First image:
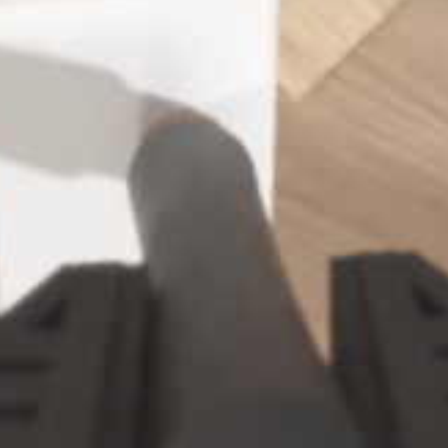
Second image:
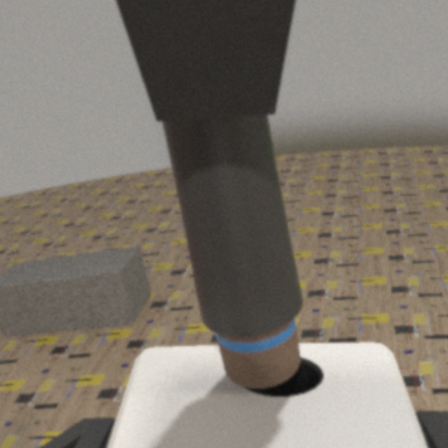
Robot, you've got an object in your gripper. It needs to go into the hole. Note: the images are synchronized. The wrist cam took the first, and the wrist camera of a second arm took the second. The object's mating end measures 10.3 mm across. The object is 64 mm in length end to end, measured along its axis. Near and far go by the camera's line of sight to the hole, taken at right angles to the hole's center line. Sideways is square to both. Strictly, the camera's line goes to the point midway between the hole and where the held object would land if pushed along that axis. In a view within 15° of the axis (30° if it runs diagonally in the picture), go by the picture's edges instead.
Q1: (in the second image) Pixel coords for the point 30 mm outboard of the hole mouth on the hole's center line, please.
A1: x=278, y=152
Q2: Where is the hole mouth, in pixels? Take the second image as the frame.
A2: x=280, y=374
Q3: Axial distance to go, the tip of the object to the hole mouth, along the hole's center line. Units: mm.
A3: 1.7 mm
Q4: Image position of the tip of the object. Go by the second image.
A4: x=262, y=364
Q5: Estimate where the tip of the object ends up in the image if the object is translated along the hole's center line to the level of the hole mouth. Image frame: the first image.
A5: x=182, y=149
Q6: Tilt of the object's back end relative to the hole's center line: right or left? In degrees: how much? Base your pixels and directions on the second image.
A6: 8° left
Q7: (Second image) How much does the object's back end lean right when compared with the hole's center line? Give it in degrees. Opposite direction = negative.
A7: -8
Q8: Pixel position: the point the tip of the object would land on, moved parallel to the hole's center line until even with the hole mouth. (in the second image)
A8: x=263, y=375
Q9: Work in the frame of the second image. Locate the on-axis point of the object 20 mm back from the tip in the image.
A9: x=237, y=231
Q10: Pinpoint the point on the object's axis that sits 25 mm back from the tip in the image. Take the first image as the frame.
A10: x=205, y=242
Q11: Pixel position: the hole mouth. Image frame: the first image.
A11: x=184, y=169
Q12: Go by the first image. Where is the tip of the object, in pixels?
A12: x=185, y=156
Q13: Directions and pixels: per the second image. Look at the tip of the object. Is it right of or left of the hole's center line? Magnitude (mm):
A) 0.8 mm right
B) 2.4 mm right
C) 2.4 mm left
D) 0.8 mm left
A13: C
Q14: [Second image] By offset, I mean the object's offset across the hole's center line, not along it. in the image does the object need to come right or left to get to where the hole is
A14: right
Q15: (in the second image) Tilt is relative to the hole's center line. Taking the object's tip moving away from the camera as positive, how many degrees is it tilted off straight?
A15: 9°
